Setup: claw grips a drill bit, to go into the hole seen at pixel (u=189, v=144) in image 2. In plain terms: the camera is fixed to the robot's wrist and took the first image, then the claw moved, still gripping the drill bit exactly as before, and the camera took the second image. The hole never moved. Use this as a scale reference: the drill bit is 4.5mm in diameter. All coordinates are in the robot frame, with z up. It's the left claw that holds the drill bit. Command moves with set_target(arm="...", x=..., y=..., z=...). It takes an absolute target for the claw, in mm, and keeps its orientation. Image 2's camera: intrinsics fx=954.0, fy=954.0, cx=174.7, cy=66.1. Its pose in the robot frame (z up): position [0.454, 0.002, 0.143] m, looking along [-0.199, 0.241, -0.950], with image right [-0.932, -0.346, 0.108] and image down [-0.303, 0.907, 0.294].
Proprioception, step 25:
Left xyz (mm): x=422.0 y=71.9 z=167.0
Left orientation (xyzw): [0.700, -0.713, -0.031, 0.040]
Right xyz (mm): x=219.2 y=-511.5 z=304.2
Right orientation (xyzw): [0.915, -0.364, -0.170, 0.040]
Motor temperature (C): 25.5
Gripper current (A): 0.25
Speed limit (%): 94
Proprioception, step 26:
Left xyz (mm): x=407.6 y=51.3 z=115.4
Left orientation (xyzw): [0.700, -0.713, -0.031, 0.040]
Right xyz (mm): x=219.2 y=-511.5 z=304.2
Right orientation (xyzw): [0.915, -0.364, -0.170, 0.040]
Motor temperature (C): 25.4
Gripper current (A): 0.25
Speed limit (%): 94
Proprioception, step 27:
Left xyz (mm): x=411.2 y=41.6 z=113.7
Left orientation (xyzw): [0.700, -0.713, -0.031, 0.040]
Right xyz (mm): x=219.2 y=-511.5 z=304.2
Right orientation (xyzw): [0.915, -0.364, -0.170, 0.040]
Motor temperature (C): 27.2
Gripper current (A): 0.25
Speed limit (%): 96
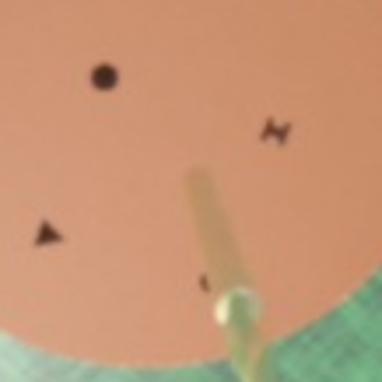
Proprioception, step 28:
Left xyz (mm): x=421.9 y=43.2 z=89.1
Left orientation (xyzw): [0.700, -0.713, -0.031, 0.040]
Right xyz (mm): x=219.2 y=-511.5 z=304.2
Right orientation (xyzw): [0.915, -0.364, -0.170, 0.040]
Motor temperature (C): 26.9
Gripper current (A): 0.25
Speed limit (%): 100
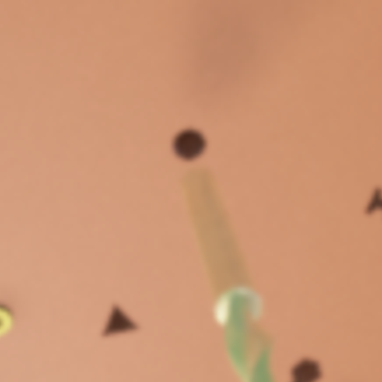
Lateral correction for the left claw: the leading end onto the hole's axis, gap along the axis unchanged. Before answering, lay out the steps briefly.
Now at x=421.9 y=43.2 z=89.1
Move by x=0.0 y=-0.7 z=0.0
x: 421.9 + 0.0 = 421.9
y: 43.2 - 0.7 = 42.5
z: 89.1 + 0.0 = 89.1
=> set_target(arm="left", x=421.9, y=42.5, z=89.1)
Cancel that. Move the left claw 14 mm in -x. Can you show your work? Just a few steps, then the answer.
Now at x=421.9 y=43.2 z=89.1
Move by x=-14.0 y=0.0 z=0.0
x: 421.9 - 14.0 = 407.9
y: 43.2 + 0.0 = 43.2
z: 89.1 + 0.0 = 89.1
=> set_target(arm="left", x=407.9, y=43.2, z=89.1)
